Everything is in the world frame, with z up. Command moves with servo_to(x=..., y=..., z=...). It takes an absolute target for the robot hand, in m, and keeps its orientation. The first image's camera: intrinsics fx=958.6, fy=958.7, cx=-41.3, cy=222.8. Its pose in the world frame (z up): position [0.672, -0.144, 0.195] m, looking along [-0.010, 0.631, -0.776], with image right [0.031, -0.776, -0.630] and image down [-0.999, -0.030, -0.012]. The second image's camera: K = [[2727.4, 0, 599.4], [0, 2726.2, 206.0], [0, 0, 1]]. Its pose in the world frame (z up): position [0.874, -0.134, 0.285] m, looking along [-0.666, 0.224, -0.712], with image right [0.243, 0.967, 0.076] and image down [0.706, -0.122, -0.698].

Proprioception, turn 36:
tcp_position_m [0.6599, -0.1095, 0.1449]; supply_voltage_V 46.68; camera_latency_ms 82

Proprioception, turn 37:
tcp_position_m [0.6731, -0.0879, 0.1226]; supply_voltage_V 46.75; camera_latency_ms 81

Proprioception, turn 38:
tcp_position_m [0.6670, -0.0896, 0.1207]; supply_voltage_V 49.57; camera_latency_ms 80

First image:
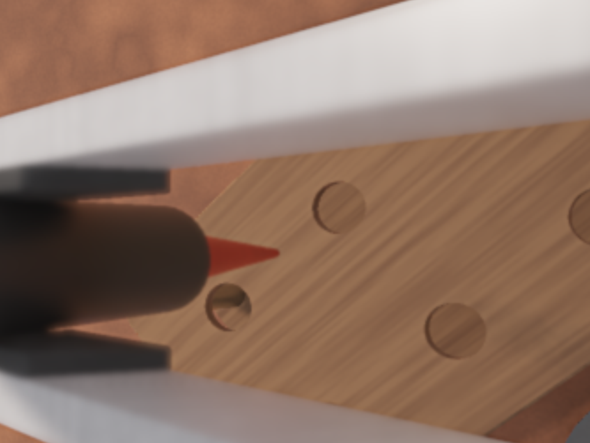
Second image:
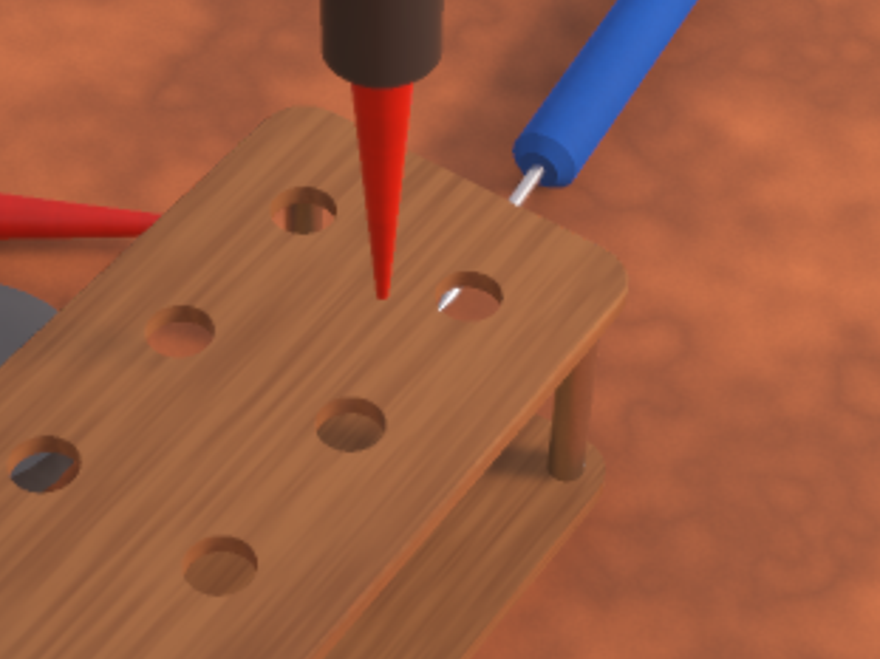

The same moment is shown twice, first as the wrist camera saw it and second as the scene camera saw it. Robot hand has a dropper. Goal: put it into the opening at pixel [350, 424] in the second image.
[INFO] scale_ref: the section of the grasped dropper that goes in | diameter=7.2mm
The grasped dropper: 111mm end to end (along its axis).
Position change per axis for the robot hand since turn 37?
[-0.0061, -0.0017, -0.0019]
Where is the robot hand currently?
[0.6670, -0.0896, 0.1207]
